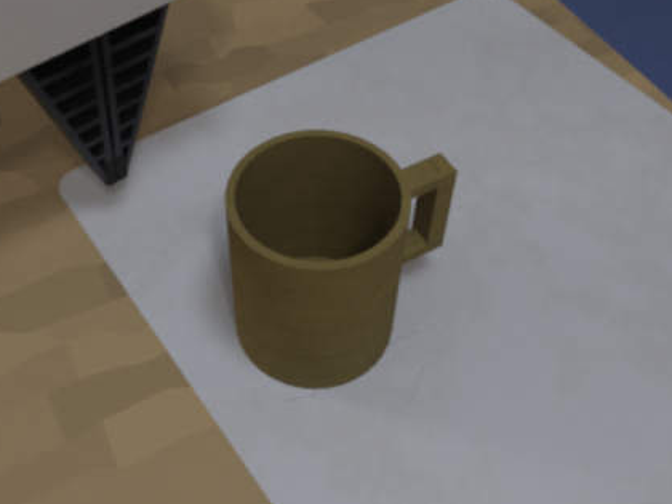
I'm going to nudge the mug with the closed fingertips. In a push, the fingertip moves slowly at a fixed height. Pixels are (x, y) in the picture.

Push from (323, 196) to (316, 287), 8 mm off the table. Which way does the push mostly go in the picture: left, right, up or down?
down

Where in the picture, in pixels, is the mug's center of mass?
(329, 264)

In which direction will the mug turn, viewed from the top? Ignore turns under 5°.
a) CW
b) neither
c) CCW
c
